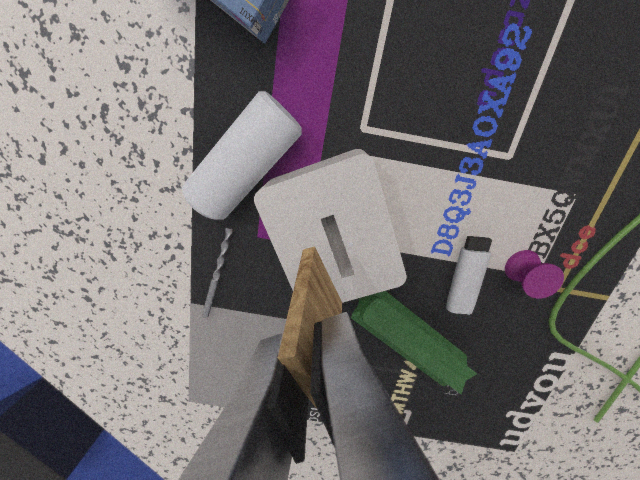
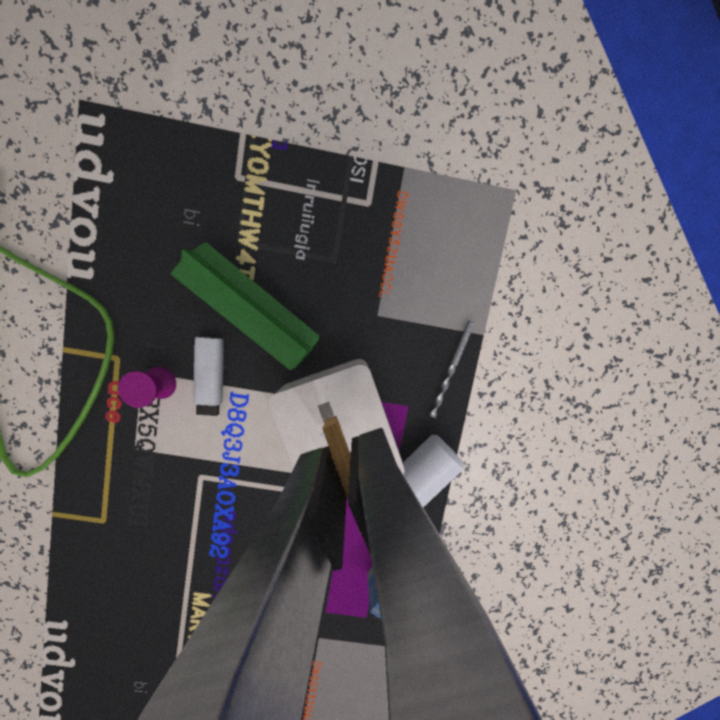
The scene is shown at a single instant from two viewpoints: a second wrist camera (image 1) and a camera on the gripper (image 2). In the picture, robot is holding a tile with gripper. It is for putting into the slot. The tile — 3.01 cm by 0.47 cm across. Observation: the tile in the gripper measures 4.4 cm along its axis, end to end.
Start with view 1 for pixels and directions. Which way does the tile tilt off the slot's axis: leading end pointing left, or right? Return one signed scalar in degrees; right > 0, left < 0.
3
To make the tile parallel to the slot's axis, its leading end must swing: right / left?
left
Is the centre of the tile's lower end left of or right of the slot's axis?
left
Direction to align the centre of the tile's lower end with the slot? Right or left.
right
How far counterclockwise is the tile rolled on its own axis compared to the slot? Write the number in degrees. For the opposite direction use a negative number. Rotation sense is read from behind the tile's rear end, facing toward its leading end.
1
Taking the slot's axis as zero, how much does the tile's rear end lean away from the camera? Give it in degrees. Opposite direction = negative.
15
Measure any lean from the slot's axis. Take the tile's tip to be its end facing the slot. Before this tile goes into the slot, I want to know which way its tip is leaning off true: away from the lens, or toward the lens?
Toward the lens
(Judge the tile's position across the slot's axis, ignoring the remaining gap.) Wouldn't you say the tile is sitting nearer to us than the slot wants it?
No
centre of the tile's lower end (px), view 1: (323, 277)
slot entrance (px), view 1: (338, 248)
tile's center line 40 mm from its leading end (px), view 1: (311, 375)
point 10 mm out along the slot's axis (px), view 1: (338, 257)
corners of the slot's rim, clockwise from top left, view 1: (320, 219), (333, 214), (354, 274), (342, 278)
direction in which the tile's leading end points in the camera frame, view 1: [0.09, -0.59, 0.80]
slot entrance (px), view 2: (333, 431)
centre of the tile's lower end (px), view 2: (343, 450)
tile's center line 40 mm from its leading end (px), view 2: (348, 473)
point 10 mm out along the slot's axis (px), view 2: (332, 439)
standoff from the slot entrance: 26 mm
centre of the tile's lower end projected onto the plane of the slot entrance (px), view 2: (344, 429)
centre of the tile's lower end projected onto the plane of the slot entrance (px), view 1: (325, 250)
